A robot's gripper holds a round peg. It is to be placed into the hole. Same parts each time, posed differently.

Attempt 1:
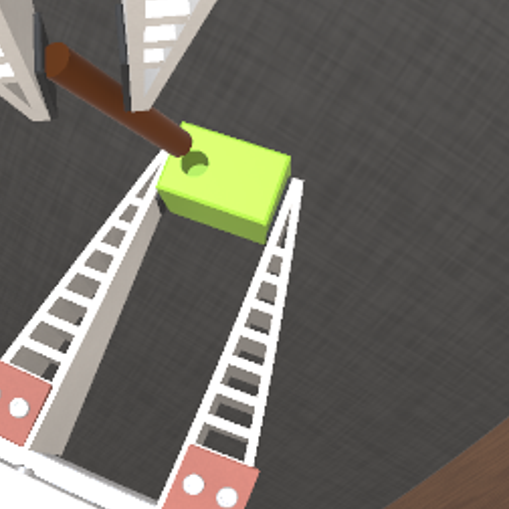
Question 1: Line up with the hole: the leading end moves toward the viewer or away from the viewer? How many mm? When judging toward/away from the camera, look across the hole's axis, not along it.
5 mm away
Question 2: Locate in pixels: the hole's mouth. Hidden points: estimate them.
(194, 163)
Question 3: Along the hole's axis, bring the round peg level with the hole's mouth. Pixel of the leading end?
(196, 184)

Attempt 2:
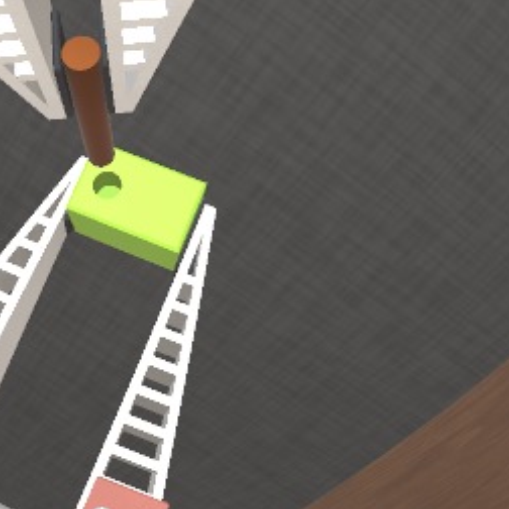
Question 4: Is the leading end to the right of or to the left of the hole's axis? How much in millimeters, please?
0 mm
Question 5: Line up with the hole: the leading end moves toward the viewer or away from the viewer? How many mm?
0 mm
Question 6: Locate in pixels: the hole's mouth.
(107, 185)
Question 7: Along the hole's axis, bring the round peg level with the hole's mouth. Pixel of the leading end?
(107, 185)

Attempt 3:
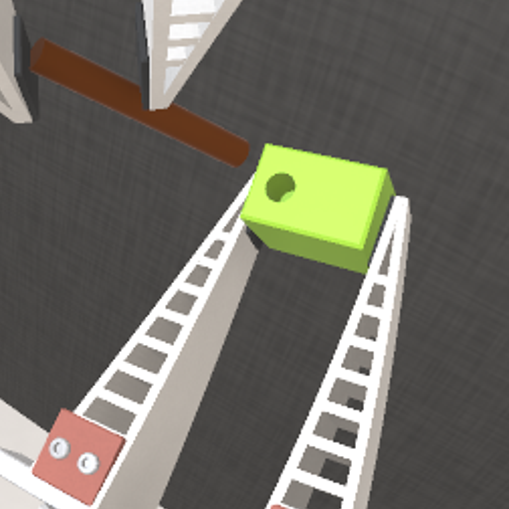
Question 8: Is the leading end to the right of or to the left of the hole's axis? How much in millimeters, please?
2 mm left
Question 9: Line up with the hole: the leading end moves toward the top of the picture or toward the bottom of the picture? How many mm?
2 mm up
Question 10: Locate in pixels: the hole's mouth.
(280, 187)
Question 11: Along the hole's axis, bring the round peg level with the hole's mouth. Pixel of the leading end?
(272, 195)

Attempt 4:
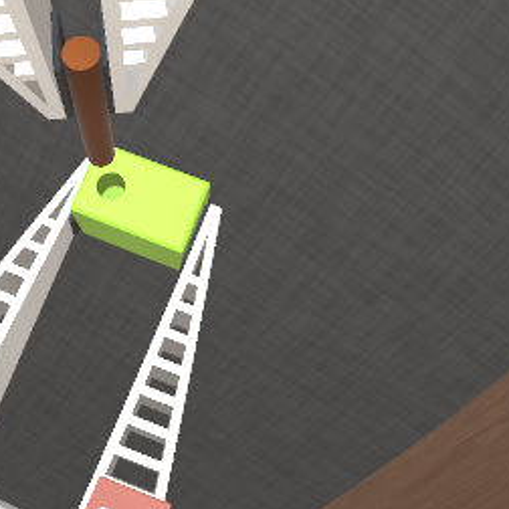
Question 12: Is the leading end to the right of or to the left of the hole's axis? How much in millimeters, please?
0 mm
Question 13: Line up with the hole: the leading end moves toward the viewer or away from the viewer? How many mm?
0 mm
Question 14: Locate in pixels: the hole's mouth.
(110, 186)
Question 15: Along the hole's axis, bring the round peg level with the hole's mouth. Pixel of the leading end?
(111, 185)

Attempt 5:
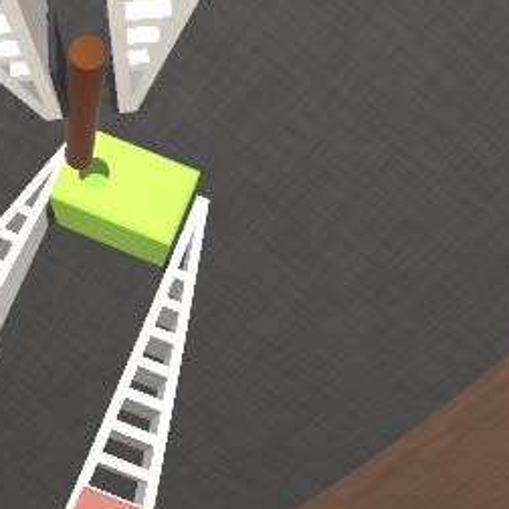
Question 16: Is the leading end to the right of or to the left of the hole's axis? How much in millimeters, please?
3 mm left
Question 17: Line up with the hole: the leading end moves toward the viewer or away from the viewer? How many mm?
0 mm
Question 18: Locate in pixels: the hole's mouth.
(94, 172)
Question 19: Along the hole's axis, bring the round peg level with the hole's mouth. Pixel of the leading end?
(81, 171)

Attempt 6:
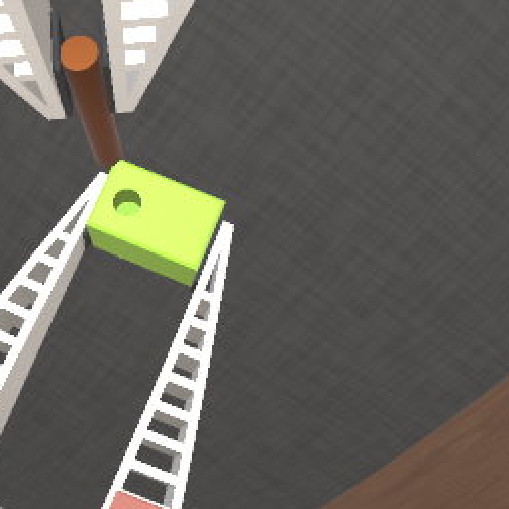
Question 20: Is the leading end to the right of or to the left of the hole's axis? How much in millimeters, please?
3 mm left
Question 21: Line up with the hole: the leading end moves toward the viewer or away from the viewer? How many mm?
4 mm toward
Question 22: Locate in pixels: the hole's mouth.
(127, 202)
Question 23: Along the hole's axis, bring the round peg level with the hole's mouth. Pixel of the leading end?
(114, 188)

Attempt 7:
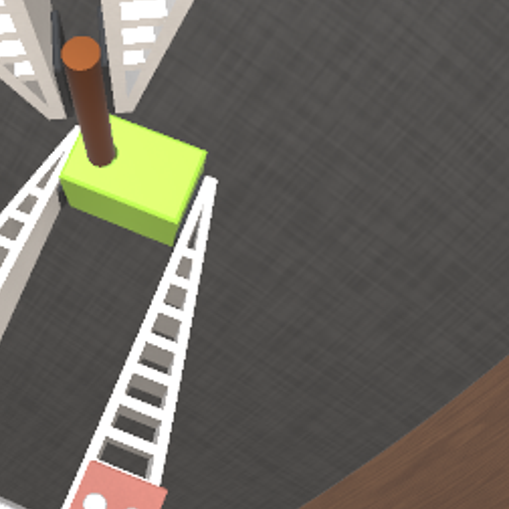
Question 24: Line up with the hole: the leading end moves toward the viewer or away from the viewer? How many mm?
5 mm away
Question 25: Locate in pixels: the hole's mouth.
(102, 153)
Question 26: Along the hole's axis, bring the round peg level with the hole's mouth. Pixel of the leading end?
(104, 171)

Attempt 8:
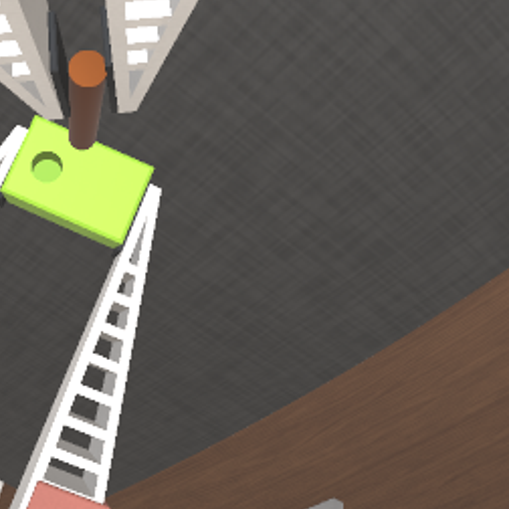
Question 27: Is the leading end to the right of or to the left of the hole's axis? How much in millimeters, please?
8 mm right
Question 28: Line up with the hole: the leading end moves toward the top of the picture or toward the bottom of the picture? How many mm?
6 mm down
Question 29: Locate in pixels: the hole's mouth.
(46, 166)
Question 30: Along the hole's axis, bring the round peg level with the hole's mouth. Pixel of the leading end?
(81, 142)
